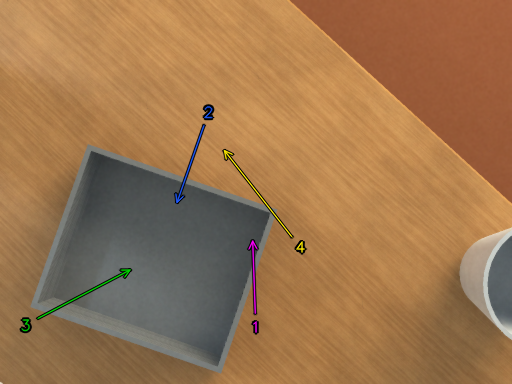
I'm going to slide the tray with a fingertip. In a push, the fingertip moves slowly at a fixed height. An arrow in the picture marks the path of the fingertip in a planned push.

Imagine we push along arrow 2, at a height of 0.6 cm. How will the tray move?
It slides along with almost no turn.

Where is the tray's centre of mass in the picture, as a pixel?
(159, 256)
